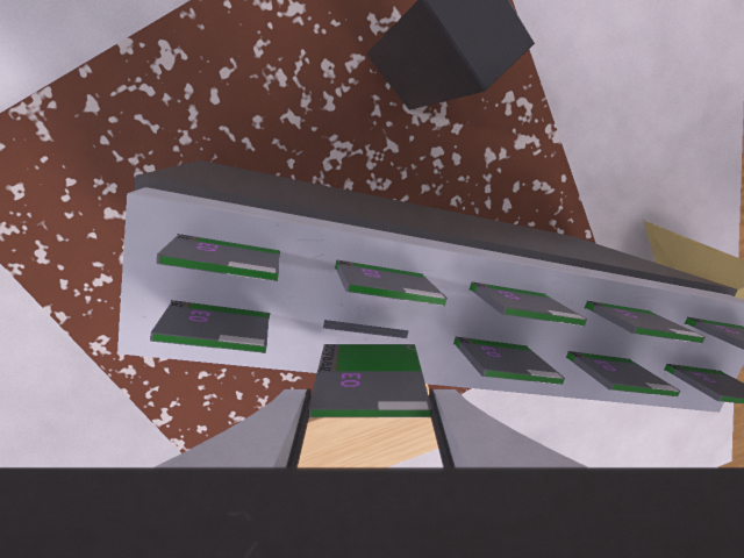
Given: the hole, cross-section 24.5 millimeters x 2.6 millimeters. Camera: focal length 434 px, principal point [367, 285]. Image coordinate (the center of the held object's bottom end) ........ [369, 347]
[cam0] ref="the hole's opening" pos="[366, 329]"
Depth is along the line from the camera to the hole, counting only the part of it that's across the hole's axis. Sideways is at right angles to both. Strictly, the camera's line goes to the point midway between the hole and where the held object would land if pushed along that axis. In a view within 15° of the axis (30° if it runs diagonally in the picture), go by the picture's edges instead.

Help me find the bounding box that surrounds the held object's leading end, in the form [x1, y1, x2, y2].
[324, 343, 414, 350]
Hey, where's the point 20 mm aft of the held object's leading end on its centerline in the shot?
[369, 383]
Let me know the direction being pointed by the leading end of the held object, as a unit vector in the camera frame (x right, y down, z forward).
[0.00, -0.27, 0.96]
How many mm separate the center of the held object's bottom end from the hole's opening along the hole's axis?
6.9 mm
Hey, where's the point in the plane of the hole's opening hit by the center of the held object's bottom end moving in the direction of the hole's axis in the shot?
[364, 336]
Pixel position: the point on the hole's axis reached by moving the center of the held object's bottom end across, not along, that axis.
[371, 340]
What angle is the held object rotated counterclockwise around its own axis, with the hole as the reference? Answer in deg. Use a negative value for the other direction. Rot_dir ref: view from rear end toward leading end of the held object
12
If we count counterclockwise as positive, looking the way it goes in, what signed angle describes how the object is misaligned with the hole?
12°
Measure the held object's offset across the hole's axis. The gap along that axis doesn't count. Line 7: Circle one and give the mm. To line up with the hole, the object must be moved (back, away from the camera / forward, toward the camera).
Forward, toward the camera, 1.7 mm
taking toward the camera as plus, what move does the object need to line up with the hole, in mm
+1.7 mm
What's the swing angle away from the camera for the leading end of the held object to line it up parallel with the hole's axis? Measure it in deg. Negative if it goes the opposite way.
-7
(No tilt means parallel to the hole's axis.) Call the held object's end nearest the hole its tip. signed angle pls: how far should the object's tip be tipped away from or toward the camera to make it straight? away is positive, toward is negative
-7°
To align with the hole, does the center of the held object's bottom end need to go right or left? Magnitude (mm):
1.3 mm right
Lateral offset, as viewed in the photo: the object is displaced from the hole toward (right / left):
Left
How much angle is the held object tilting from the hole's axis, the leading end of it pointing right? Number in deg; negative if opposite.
9
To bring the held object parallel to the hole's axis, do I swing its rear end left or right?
Right
